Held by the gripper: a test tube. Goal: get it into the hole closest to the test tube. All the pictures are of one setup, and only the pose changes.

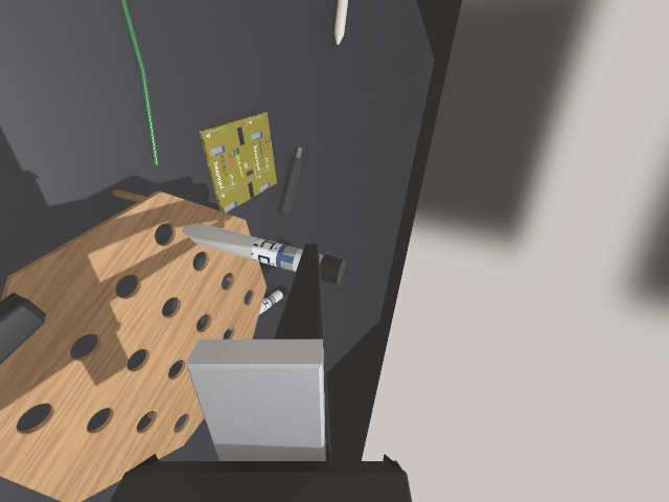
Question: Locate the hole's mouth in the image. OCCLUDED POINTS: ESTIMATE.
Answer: [166, 234]

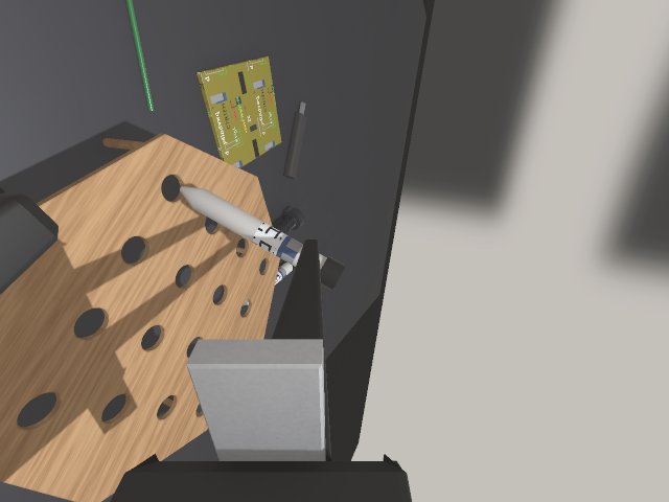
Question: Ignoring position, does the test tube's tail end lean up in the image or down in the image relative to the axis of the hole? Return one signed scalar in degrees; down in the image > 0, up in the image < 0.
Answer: +19
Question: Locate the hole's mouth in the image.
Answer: [174, 188]

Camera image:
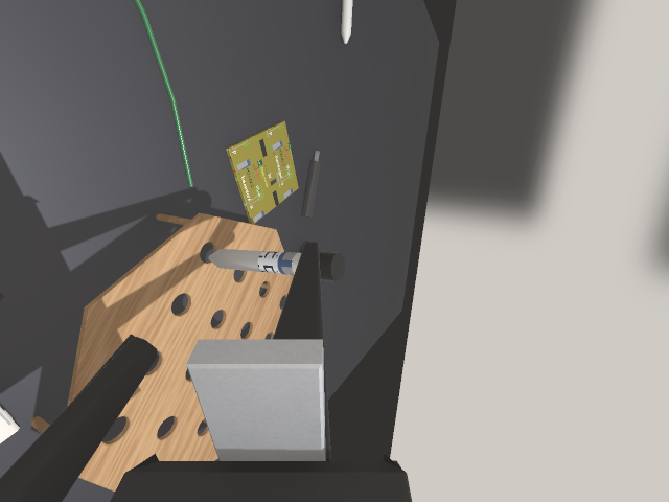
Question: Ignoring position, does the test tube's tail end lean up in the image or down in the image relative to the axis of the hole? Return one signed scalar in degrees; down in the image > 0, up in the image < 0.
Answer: -7
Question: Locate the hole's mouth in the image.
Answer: [209, 252]
